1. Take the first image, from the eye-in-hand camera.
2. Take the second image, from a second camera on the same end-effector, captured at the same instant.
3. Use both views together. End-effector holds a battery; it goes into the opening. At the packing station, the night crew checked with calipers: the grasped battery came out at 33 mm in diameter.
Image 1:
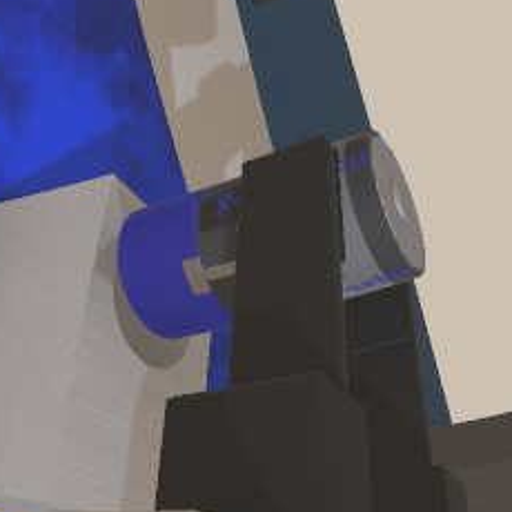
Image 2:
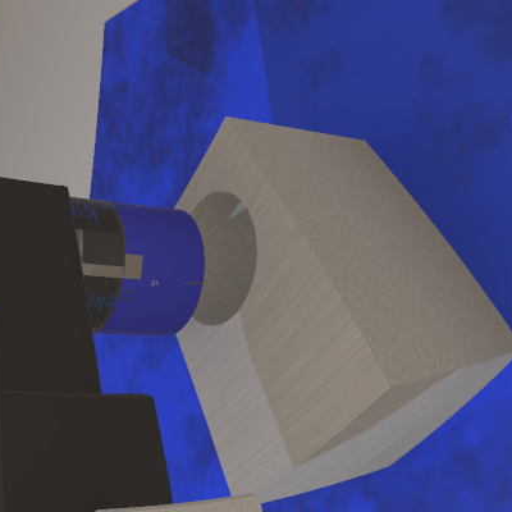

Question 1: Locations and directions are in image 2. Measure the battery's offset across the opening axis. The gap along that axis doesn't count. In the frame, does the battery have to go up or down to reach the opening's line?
It has to go up in the frame.
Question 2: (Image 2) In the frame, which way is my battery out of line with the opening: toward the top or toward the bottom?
bottom
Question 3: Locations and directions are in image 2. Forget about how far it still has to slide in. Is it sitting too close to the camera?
No
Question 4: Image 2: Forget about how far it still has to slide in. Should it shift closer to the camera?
Yes
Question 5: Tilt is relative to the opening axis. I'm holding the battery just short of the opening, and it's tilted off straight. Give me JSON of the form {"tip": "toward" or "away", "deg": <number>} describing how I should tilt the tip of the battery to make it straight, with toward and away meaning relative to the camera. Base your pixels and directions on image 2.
{"tip": "away", "deg": 3.2}
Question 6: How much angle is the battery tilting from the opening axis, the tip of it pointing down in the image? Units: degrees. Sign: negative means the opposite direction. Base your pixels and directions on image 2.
0.9
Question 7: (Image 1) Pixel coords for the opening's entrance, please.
(155, 303)
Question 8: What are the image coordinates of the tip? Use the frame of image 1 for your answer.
(159, 273)
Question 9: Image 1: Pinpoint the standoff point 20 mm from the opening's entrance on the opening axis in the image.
(223, 292)
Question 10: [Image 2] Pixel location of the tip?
(171, 272)
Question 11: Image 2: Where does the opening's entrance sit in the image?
(213, 258)
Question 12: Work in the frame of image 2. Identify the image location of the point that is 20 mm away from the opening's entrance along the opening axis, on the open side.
(146, 254)
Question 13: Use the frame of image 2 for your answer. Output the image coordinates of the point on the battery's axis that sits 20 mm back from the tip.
(100, 267)
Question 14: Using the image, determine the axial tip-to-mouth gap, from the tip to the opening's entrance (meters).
0.0070 m
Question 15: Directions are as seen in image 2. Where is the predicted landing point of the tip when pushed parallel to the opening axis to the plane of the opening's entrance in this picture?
(193, 273)
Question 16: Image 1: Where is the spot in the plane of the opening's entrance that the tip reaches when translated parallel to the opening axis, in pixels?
(136, 277)
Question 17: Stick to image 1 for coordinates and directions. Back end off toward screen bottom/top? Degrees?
Toward screen top, 3.4°
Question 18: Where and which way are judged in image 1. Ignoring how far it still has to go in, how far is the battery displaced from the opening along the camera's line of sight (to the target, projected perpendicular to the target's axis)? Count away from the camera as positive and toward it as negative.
-6.1 mm
